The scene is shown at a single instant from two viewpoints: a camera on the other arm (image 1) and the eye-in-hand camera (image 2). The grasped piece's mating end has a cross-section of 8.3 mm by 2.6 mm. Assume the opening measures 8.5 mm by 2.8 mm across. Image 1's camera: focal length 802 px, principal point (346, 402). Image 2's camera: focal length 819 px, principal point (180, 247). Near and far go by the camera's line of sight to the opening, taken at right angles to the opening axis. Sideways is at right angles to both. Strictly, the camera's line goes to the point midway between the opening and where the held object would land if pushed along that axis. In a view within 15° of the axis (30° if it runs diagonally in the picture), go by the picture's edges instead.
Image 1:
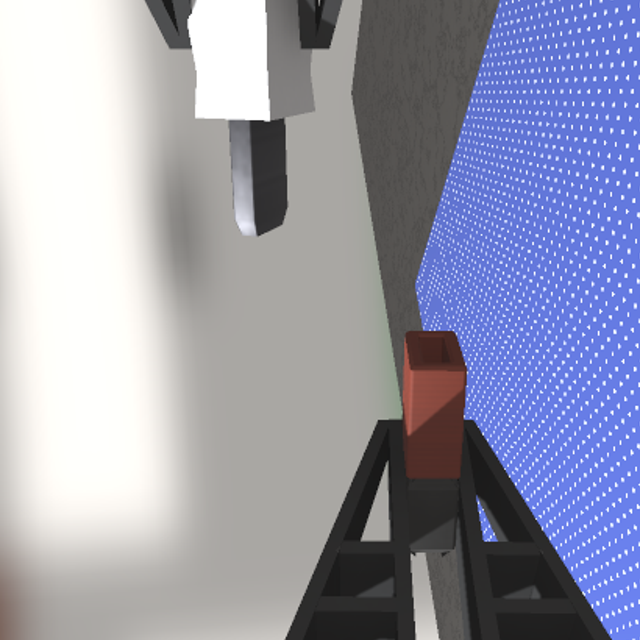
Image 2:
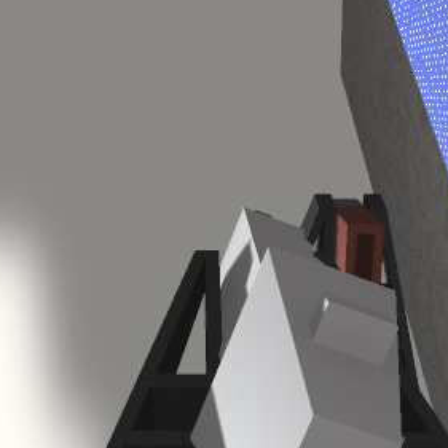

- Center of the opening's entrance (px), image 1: (434, 347)
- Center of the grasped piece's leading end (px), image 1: (262, 229)
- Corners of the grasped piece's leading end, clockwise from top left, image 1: (241, 235), (267, 223), (283, 224), (257, 236)
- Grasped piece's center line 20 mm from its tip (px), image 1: (253, 31)
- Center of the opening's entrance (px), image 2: (364, 260)
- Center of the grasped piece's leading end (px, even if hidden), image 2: (251, 235)
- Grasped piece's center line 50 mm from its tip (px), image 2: (291, 370)
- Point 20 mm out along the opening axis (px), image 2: (394, 298)
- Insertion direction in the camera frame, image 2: [0.02, -0.25, 0.97]
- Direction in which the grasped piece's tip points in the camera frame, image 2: [0.02, -0.25, 0.97]
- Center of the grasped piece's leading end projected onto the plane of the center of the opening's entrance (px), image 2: (246, 219)
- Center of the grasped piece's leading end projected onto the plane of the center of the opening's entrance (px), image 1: (266, 326)

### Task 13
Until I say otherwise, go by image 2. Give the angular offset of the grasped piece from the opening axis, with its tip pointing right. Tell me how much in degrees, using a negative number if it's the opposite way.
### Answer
0

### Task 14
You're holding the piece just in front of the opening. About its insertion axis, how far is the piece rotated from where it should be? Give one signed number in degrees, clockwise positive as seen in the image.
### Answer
+20°

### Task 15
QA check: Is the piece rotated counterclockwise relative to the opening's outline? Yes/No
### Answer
No

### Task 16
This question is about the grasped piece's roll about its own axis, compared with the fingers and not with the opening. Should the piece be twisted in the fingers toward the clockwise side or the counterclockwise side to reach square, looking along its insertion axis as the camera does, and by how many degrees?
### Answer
the counterclockwise side, 20 degrees

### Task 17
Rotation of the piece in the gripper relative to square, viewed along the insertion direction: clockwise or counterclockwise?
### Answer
Clockwise

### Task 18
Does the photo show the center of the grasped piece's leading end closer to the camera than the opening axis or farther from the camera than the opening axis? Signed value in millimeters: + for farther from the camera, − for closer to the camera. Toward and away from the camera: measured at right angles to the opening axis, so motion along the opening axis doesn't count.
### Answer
-15.3

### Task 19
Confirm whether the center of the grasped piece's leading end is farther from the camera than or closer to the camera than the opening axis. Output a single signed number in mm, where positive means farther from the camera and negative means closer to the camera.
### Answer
-15.3
